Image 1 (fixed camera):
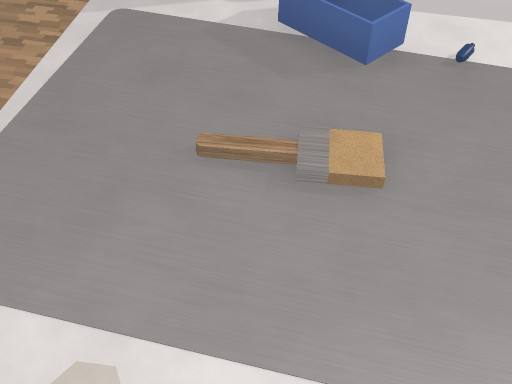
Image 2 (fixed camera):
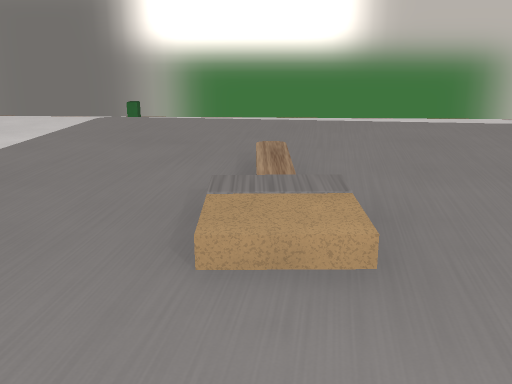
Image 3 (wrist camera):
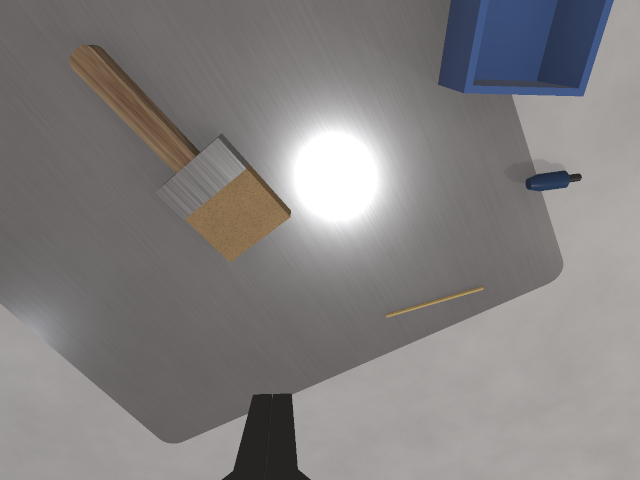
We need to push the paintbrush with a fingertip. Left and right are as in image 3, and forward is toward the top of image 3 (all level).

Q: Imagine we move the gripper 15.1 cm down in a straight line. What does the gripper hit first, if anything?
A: Nothing
